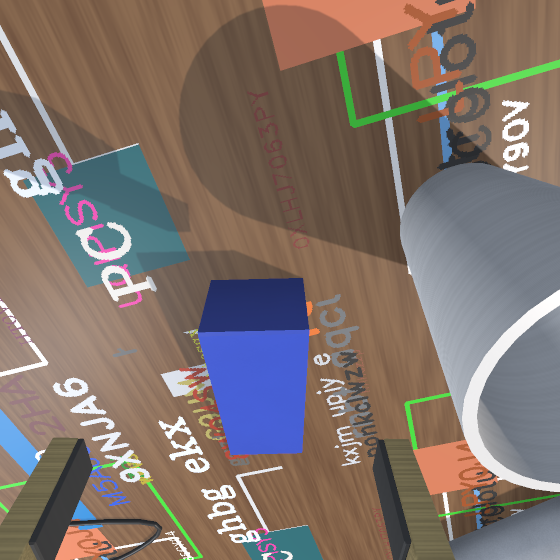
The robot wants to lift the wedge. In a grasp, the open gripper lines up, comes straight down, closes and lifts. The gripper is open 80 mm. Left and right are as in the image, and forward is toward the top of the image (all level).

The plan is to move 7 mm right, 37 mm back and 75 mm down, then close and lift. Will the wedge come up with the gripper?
Yes

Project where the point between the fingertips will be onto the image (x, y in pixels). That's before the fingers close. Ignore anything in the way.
[264, 369]

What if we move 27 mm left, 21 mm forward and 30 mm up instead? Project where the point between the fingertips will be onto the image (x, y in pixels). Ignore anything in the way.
[72, 516]

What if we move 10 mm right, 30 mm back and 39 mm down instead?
[269, 419]

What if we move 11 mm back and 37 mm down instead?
[243, 388]

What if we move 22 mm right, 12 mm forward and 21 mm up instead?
[322, 496]
